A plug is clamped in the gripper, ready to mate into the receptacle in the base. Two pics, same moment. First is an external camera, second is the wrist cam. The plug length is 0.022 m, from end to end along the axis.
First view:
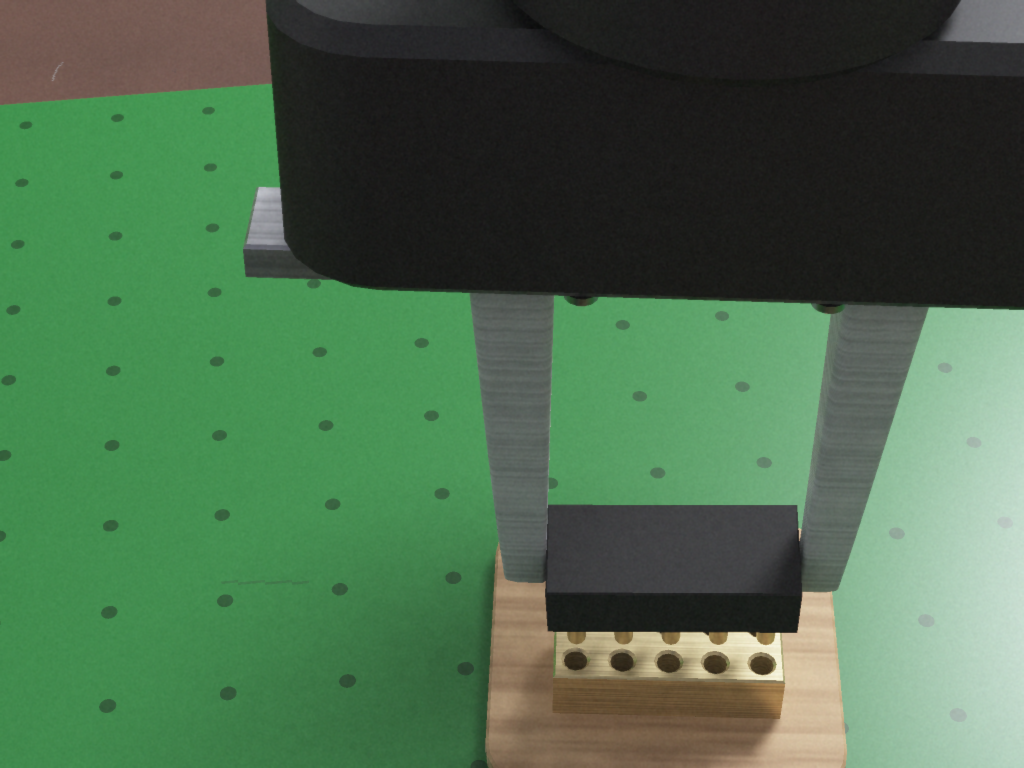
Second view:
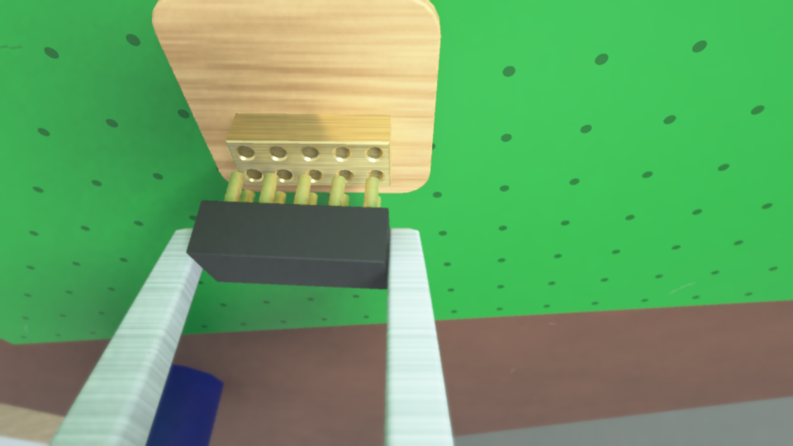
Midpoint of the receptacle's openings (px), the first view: (668, 642)
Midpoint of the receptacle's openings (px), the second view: (312, 165)
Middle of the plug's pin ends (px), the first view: (670, 615)
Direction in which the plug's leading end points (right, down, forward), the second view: [0.05, -0.89, 0.46]
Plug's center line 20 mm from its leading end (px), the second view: (295, 262)
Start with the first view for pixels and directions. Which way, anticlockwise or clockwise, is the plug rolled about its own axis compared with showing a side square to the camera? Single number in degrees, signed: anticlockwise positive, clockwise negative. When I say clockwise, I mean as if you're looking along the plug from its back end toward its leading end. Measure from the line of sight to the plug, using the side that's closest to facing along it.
2
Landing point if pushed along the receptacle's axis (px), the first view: (668, 642)
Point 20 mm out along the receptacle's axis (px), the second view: (300, 228)
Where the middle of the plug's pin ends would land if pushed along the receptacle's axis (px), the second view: (312, 165)
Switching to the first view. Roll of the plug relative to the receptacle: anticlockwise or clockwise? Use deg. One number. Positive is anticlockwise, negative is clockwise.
0
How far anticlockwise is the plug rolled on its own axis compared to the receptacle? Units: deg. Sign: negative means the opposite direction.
0
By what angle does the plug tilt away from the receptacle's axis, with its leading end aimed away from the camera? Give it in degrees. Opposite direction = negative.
10
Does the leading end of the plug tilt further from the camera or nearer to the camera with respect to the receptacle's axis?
Further
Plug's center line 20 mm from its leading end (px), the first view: (672, 556)
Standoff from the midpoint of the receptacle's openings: 0.0074 m
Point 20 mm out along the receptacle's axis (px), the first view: (674, 568)
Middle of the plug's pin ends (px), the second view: (308, 187)
